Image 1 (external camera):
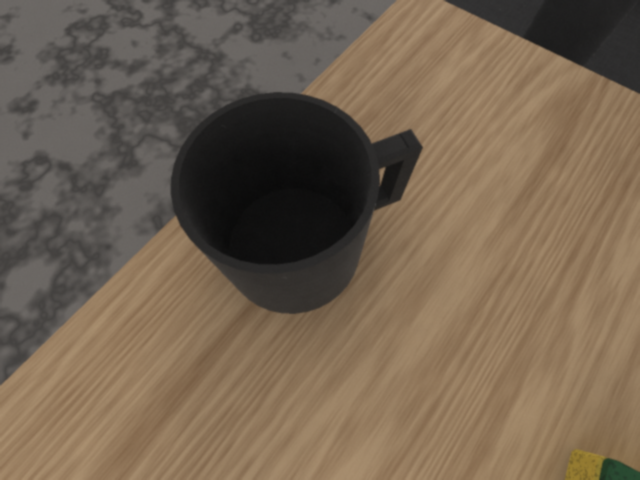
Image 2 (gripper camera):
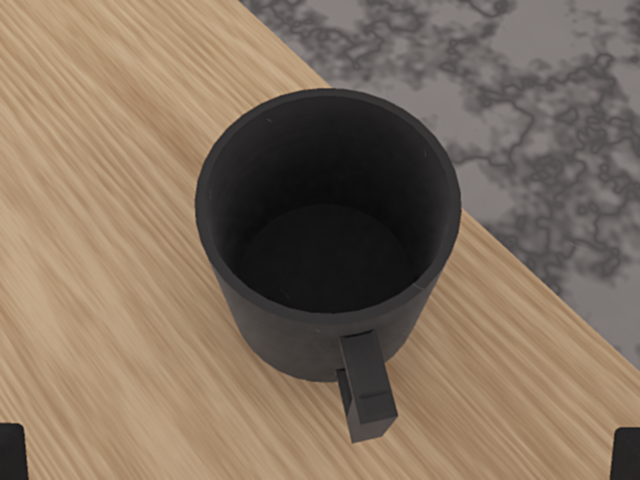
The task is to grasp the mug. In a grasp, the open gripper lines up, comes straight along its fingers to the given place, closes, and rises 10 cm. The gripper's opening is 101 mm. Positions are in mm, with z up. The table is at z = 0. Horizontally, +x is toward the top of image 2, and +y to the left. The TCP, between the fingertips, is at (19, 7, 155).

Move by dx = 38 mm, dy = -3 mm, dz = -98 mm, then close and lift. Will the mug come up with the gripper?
Yes

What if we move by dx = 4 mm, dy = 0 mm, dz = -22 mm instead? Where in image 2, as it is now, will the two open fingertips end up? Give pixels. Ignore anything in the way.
(76, 440) and (561, 444)

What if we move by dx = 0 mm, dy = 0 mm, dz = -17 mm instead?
(64, 461) and (573, 464)

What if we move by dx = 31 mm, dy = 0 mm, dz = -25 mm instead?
(99, 322) and (538, 325)

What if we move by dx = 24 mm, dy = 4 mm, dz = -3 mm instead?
(36, 324) and (556, 327)

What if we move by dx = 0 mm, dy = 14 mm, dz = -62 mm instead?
(75, 475) and (455, 477)

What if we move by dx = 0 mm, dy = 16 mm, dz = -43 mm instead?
(38, 470) and (463, 473)
